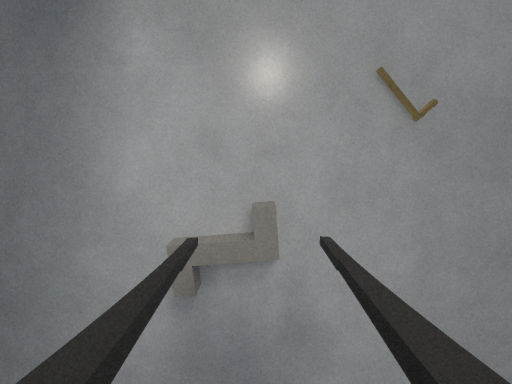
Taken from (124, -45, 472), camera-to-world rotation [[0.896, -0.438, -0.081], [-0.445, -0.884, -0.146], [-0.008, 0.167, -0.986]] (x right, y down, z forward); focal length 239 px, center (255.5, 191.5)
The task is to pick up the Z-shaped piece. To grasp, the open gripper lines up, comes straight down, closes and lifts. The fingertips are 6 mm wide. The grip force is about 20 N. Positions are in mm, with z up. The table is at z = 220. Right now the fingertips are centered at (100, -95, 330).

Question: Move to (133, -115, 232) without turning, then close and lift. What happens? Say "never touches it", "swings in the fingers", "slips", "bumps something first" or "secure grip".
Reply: bumps something first

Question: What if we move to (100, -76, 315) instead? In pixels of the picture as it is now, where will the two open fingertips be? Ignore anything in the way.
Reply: (190, 209) and (302, 208)

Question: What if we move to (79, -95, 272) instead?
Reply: (193, 226) and (280, 226)

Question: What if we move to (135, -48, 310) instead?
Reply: (217, 148) and (332, 147)

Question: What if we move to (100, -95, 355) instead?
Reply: (186, 258) and (332, 257)

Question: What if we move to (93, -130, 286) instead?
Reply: (224, 261) and (316, 261)

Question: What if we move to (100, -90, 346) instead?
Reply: (186, 244) and (322, 243)

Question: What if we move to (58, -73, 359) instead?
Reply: (89, 260) and (240, 259)

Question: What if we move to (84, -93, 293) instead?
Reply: (189, 230) and (287, 229)
